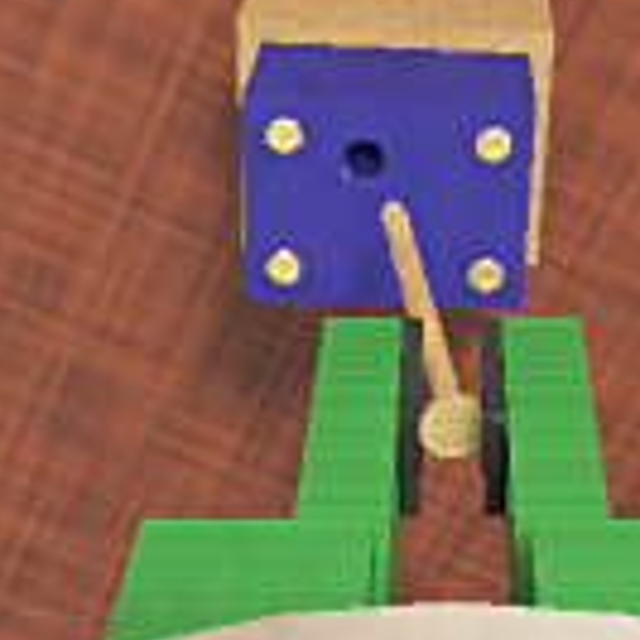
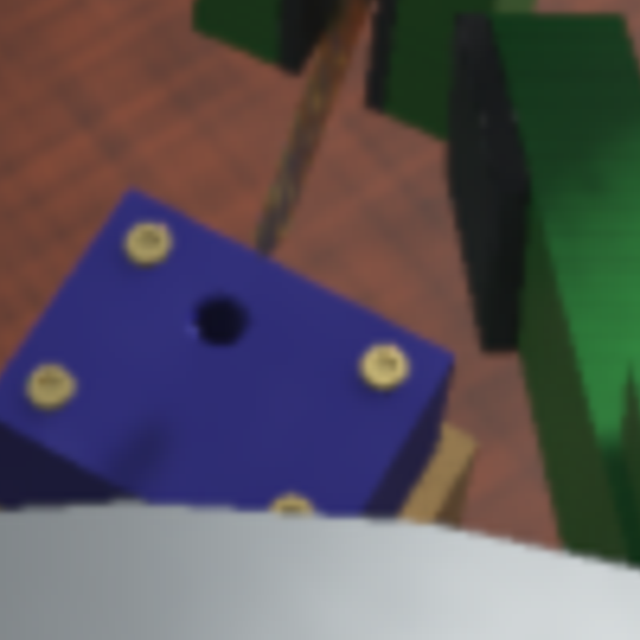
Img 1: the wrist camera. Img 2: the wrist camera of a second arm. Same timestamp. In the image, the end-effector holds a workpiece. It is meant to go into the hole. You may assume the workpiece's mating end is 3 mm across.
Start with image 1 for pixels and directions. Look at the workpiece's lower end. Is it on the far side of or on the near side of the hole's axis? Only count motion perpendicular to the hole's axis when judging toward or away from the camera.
Near side
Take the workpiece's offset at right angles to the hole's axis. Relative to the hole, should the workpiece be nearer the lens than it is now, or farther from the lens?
Farther
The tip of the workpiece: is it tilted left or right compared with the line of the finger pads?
Left
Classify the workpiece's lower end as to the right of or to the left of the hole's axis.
Right
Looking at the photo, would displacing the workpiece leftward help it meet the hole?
Yes
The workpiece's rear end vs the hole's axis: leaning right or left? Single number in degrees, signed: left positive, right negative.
-8
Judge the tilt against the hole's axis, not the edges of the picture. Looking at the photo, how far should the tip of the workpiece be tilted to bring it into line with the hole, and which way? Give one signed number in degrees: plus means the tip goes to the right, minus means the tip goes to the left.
8°
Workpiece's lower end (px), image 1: (390,202)
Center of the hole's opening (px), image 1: (364,161)
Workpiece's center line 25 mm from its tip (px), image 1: (412,282)
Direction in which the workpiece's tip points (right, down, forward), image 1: [-0.14, -0.46, 0.88]
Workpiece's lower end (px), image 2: (262,256)
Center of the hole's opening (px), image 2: (219,320)
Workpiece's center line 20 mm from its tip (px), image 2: (294,165)
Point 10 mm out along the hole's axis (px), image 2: (221,275)
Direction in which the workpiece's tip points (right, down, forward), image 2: [-0.11, 0.46, 0.88]
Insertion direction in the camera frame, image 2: [0.01, 0.52, 0.86]
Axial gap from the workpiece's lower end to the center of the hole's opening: 16 mm
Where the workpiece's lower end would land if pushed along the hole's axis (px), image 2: (257,332)
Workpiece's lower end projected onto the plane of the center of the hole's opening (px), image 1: (394,157)
